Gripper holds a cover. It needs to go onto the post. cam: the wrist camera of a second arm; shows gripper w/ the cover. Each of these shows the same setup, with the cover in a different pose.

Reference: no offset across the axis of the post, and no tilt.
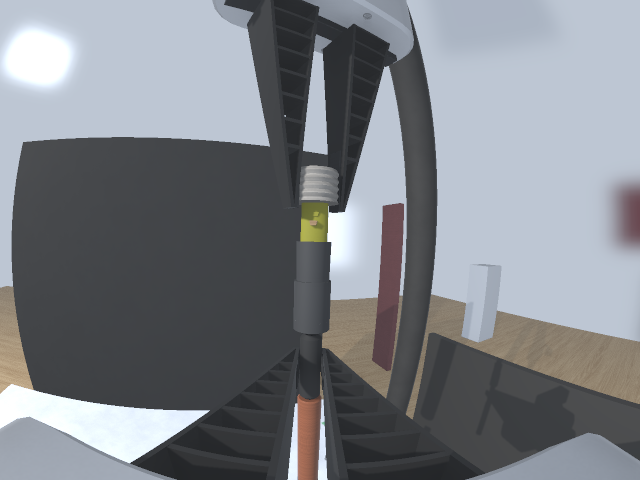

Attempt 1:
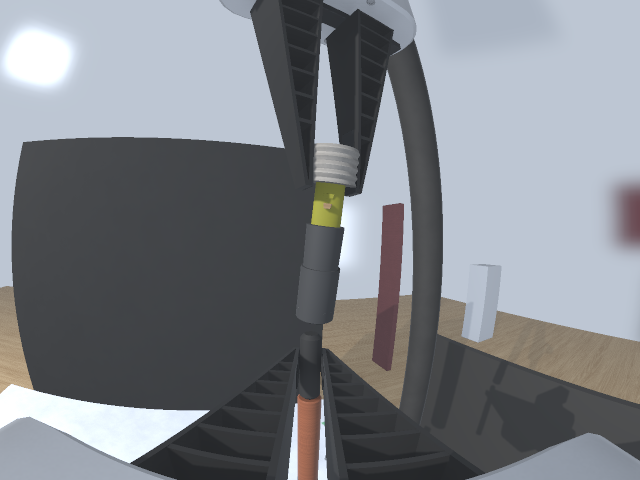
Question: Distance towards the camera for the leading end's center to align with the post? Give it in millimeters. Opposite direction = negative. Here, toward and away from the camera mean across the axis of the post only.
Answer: -4.8
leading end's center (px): [314, 316]
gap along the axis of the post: 10.2 mm

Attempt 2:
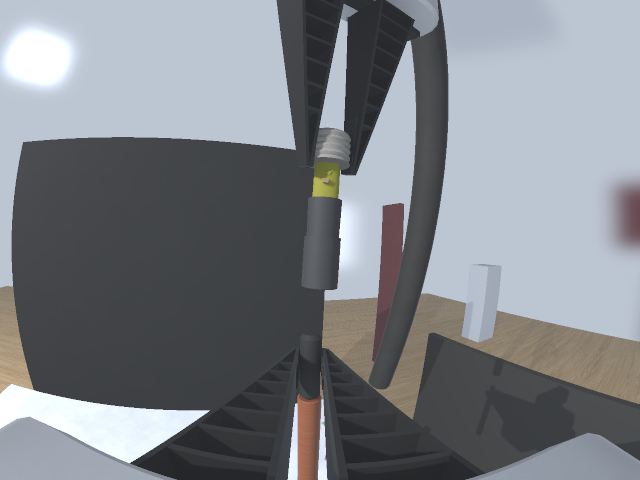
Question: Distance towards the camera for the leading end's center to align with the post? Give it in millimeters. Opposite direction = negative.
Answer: 2.0
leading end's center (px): [319, 287]
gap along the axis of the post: 23.0 mm

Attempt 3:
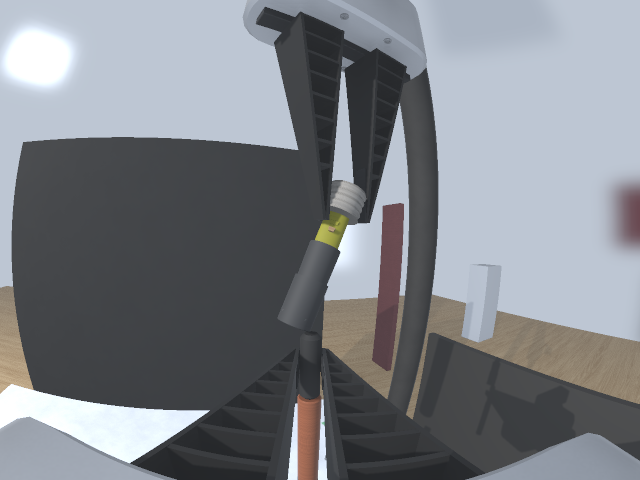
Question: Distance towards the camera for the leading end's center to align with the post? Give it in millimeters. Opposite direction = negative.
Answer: 1.5
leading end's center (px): [293, 325]
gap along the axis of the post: 3.6 mm

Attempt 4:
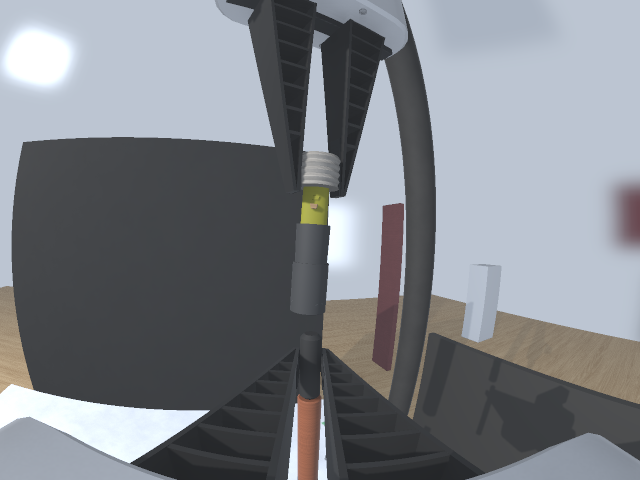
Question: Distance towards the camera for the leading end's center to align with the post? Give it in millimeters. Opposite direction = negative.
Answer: 4.0
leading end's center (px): [307, 310]
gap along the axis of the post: 10.6 mm
